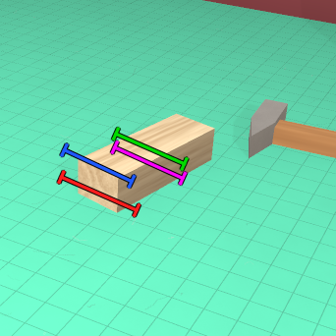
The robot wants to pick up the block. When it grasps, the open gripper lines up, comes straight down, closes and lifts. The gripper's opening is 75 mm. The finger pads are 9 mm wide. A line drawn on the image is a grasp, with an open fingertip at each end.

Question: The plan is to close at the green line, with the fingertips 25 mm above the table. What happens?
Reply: It's held firmly, and lifts cleanly.
